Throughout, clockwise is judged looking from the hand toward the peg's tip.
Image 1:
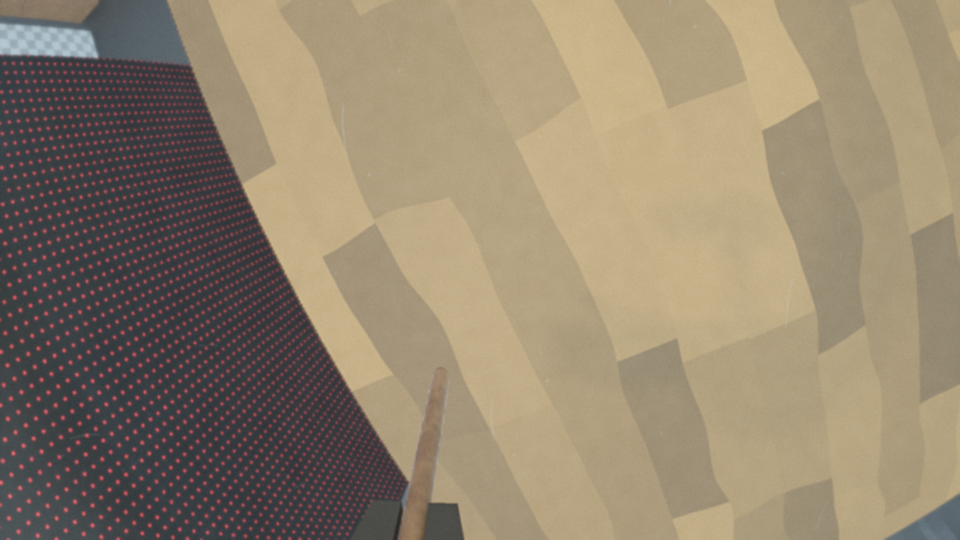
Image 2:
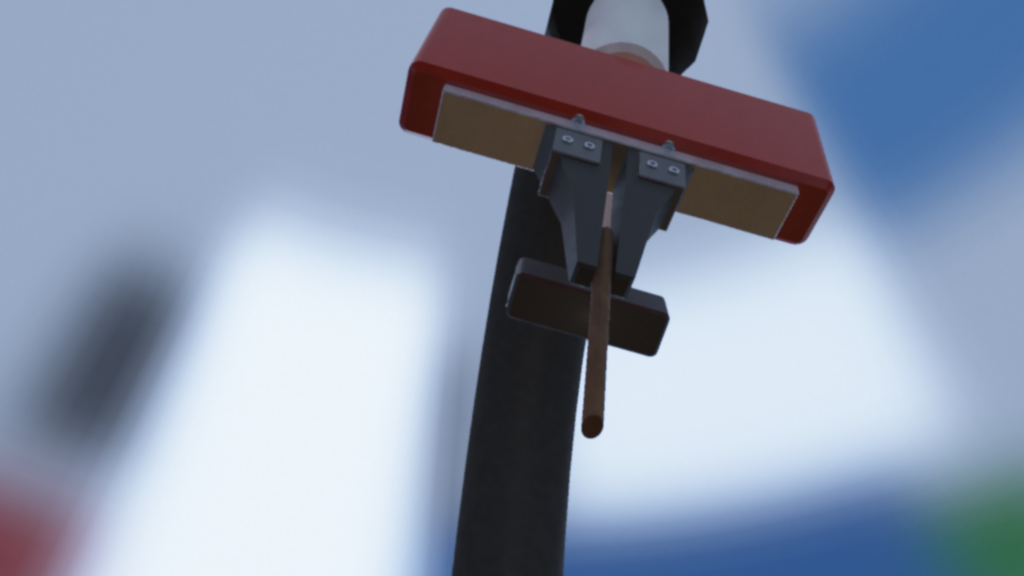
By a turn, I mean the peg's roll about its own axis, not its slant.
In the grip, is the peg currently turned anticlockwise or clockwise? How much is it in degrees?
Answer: Clockwise, 5 degrees

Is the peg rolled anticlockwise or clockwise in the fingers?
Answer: Clockwise
